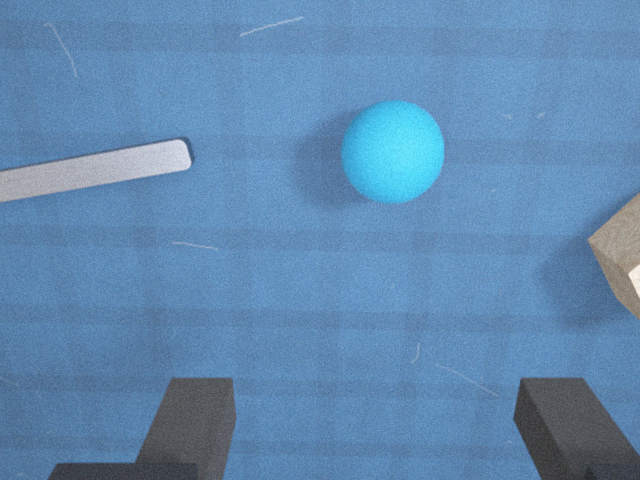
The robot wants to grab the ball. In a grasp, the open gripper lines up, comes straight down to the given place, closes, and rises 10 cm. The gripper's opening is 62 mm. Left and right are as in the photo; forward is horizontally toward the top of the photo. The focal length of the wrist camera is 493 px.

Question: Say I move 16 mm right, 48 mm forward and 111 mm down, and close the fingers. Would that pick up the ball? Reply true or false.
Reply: false

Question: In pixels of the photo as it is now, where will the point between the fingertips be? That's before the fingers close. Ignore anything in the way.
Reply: (396, 101)

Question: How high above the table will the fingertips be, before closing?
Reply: 27 mm

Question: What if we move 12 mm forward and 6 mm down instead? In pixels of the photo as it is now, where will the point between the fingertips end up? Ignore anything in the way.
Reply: (374, 336)
